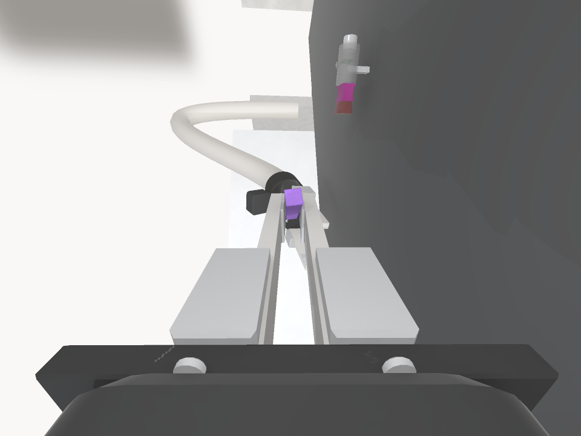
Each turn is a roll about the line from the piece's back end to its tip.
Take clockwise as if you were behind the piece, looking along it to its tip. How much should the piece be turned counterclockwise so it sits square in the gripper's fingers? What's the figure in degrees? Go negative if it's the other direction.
-7

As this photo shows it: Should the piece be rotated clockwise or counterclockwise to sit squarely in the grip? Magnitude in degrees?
clockwise, 7 degrees
